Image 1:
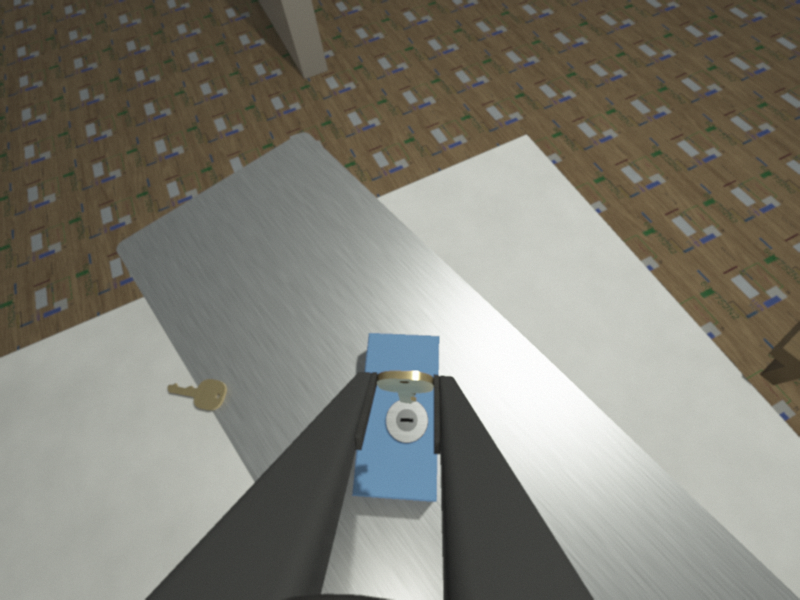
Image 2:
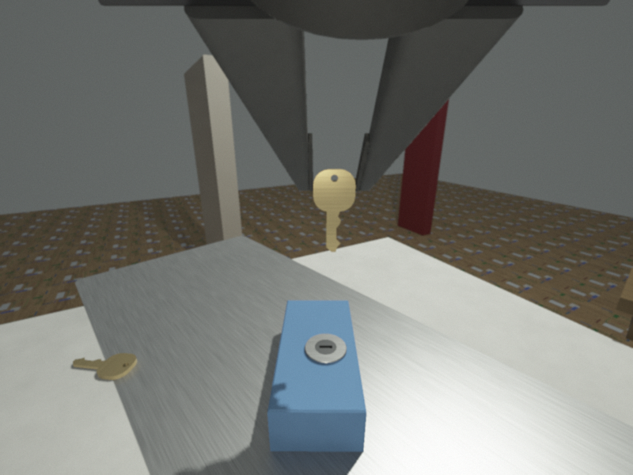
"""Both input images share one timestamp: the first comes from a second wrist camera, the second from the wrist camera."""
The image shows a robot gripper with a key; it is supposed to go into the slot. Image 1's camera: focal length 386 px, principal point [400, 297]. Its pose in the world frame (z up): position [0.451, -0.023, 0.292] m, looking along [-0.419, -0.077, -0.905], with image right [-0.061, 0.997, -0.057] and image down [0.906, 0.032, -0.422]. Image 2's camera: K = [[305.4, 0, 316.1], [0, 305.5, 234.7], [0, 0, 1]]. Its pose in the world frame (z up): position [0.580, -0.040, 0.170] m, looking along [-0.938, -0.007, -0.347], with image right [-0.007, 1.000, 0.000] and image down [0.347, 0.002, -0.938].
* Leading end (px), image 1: [409, 401]
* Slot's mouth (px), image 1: [406, 420]
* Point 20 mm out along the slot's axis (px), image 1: [405, 415]
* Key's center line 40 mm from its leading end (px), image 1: [404, 379]
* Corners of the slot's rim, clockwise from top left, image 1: [400, 417], [413, 418], [413, 422], [400, 421]
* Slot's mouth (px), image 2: [325, 346]
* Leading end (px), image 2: [333, 251]
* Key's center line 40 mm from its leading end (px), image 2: [334, 181]
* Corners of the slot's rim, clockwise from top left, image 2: [319, 345], [332, 345], [332, 348], [319, 348]
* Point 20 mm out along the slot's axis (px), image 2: [326, 321]
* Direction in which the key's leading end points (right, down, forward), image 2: [0.01, 0.95, 0.31]
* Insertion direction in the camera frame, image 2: [0.00, 0.94, 0.35]
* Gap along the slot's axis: 0.0679 m
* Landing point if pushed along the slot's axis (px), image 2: [331, 346]
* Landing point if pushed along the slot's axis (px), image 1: [412, 420]
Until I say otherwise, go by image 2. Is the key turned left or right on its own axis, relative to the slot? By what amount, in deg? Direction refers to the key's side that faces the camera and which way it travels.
0°
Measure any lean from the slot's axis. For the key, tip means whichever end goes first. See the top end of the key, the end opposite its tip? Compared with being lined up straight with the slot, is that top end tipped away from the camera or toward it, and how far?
Away from the camera, 2 degrees.
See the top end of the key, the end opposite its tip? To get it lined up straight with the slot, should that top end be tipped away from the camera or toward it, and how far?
Toward the camera, 2 degrees.
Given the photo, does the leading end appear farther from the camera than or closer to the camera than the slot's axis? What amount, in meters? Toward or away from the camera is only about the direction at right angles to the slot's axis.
Farther, 0.0004 m
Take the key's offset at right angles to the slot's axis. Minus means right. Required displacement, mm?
3.8 mm
